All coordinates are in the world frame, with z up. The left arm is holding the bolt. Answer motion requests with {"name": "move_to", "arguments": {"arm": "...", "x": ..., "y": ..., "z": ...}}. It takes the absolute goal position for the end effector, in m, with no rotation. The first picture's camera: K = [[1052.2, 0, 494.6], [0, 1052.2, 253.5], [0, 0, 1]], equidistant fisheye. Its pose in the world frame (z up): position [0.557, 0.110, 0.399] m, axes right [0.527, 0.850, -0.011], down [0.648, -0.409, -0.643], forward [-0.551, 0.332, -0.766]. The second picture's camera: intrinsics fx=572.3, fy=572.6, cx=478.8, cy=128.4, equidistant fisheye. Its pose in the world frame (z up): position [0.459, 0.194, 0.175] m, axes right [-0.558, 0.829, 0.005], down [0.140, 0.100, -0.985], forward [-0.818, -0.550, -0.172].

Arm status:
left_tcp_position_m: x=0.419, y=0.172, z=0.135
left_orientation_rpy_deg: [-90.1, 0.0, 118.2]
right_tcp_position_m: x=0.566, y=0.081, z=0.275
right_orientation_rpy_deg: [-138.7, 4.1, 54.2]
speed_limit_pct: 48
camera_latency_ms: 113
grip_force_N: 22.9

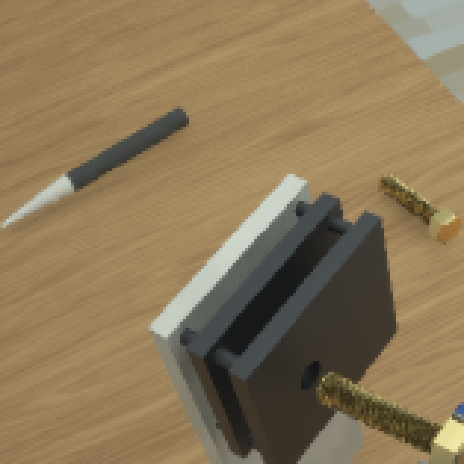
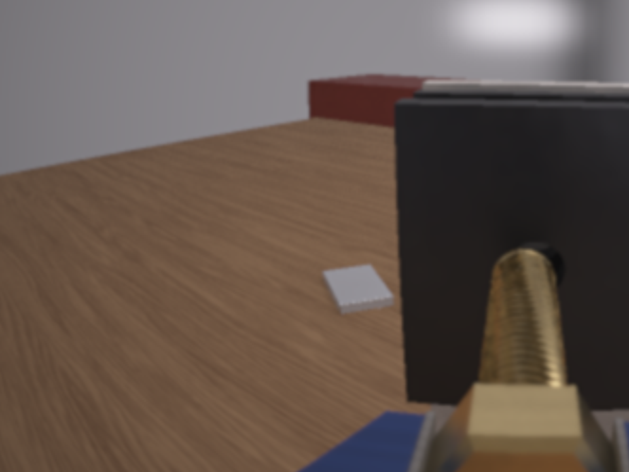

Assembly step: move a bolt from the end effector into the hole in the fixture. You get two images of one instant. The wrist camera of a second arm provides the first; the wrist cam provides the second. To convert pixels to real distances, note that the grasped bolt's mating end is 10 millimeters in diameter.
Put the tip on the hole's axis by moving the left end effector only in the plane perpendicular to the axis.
{"name": "move_to", "arguments": {"arm": "left", "x": 0.418, "y": 0.174, "z": 0.133}}
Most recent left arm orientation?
[-90.1, 0.0, 118.2]
